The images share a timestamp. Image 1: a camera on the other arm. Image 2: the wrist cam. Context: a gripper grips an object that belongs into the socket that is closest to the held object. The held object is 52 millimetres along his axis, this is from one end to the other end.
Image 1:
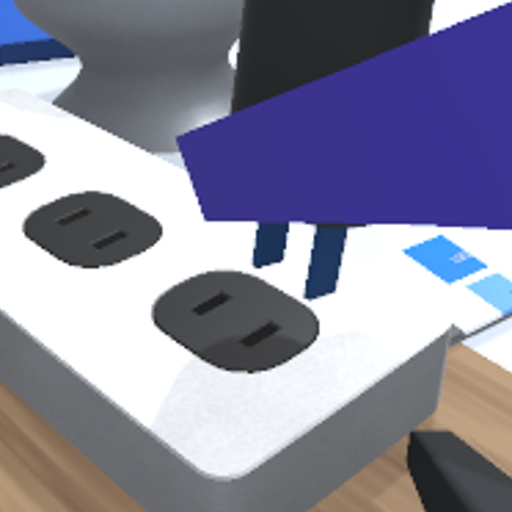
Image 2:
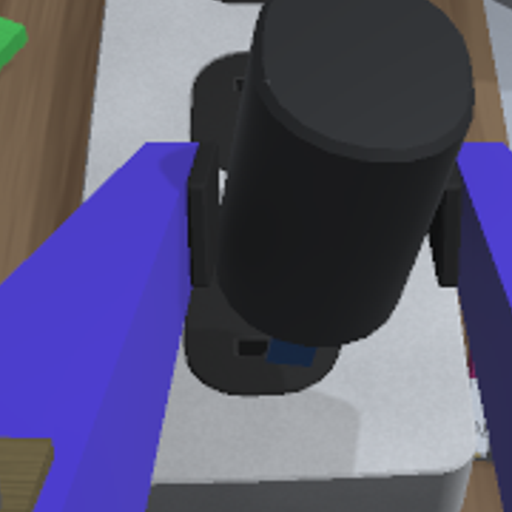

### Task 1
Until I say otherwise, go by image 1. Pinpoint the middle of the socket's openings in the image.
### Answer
[234, 317]
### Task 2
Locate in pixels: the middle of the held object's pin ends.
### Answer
[292, 280]
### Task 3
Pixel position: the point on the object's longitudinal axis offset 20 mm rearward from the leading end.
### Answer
[311, 169]
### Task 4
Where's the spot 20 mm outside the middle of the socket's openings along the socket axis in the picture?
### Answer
[233, 221]
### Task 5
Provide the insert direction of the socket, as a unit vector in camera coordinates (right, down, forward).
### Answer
[0.05, 0.83, 0.56]
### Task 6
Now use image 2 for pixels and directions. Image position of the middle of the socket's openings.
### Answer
[261, 311]
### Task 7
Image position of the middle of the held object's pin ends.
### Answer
[288, 323]
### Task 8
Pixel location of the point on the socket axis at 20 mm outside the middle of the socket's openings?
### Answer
[254, 230]
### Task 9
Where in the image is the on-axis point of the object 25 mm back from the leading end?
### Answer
[320, 213]
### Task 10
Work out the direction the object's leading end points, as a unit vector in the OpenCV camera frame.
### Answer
[-0.18, 0.64, 0.75]
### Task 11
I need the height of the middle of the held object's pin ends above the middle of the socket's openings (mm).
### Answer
11.0 mm
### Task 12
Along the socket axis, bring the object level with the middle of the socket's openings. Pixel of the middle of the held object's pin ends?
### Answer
[290, 364]
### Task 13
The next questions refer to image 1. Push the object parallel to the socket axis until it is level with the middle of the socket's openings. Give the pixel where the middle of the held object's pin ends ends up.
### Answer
[290, 332]
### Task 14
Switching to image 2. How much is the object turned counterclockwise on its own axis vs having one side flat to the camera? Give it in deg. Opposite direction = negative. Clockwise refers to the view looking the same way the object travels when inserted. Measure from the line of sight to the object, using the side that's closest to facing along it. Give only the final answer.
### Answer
+12
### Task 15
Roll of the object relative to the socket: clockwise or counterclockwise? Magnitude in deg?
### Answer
Clockwise, 3°
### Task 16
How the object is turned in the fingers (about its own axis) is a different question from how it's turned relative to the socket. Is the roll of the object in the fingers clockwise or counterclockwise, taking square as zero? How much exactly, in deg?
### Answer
0°
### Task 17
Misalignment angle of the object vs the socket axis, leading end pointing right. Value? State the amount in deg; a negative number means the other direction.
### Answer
-11
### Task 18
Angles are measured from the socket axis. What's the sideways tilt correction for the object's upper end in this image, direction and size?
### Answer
Left, 11°
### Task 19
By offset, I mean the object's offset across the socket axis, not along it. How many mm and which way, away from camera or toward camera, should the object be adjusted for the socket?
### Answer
10.0 mm away from the camera.
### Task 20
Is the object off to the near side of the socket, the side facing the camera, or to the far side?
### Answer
near
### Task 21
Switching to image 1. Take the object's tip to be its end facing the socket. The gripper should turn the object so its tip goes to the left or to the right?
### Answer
So the tip goes to the right.
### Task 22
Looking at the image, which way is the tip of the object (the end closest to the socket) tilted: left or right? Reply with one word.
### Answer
left
